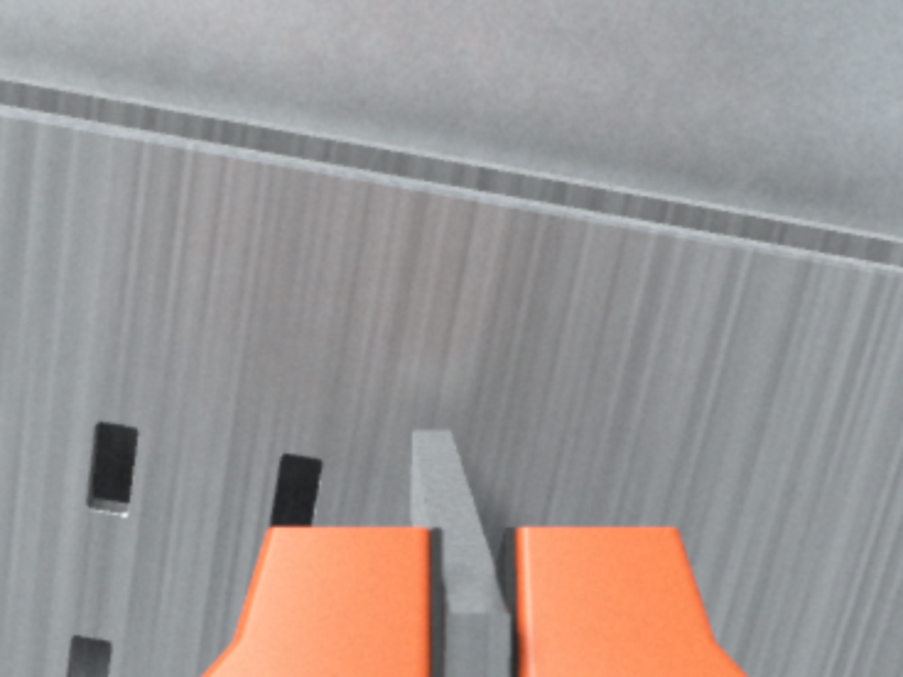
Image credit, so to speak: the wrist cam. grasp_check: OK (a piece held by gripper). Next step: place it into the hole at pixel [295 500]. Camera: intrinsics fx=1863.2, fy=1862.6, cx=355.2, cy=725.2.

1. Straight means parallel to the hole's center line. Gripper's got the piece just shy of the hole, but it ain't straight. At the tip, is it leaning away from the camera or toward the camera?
Away

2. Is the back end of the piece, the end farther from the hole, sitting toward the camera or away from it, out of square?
Toward the camera

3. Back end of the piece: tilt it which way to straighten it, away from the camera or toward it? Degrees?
Away from the camera, 9°

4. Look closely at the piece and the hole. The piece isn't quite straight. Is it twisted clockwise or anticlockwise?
anticlockwise

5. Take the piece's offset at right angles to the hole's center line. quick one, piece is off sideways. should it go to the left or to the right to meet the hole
to the left

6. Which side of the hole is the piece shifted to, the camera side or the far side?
The camera side, 5.5 mm.

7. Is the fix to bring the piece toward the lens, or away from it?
Away from the lens, 5.5 mm.
